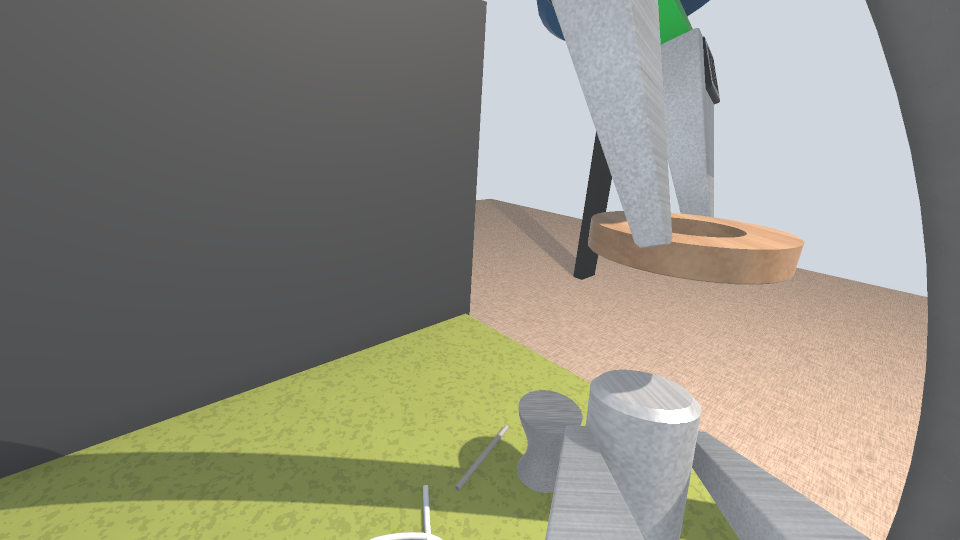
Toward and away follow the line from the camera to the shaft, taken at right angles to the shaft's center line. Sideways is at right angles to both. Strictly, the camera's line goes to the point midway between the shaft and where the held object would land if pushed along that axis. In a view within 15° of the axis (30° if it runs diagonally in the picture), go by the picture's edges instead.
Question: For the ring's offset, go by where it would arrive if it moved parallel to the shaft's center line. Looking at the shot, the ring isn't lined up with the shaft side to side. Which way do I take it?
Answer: Left

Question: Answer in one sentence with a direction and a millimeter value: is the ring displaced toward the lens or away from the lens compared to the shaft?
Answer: It is displaced 17.0 mm away from the lens.

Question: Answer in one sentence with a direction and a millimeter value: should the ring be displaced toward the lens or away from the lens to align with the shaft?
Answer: It should be displaced 17.0 mm toward the lens.

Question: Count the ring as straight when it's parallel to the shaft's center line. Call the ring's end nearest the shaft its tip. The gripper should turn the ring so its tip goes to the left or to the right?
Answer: So the tip goes to the right.

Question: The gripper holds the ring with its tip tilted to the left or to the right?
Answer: The tip is tilted to the left.

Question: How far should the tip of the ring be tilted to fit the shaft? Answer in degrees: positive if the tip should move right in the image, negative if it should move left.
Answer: +3°

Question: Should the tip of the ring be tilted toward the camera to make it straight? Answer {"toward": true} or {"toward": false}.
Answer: {"toward": true}

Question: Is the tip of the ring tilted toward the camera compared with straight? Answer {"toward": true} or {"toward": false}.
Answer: {"toward": false}

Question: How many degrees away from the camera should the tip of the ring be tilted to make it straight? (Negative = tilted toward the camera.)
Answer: -8°
